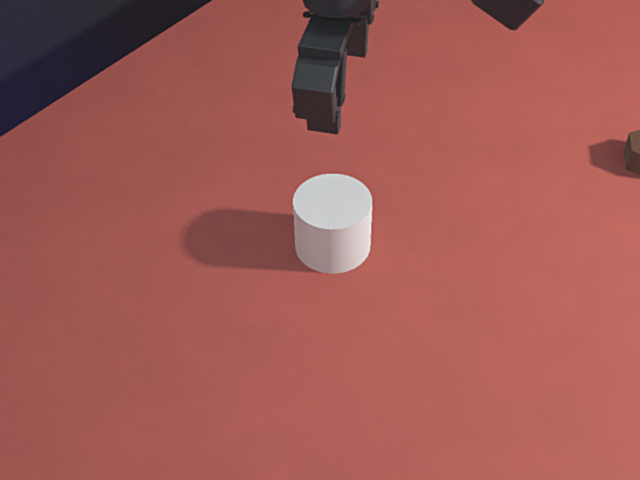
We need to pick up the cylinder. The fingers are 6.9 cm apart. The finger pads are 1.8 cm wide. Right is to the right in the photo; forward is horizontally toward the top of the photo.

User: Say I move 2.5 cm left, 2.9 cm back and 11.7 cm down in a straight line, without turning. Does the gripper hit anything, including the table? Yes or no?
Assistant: Yes
